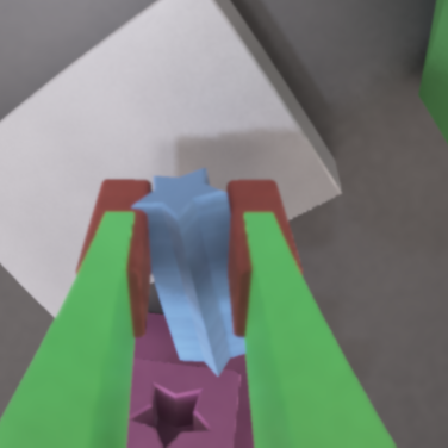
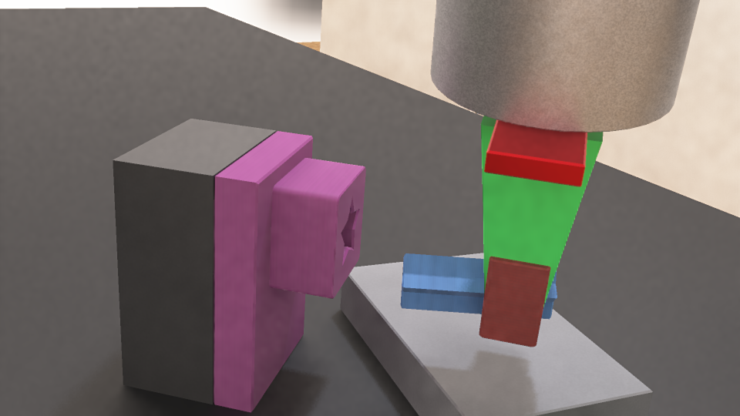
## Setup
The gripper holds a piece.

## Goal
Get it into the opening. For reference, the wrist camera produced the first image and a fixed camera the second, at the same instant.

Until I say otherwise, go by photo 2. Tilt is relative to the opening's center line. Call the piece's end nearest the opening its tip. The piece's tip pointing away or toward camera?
toward
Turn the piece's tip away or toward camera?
away
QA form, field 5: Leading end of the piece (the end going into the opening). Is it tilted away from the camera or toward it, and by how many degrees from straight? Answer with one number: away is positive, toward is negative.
-9.0°
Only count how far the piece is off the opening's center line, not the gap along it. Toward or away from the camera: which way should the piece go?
Away from the camera
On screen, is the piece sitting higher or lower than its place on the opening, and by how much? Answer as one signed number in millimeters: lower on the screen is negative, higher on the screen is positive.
-13 mm
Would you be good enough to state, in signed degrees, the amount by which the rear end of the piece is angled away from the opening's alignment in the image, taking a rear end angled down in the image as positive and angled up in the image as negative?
-5.6°
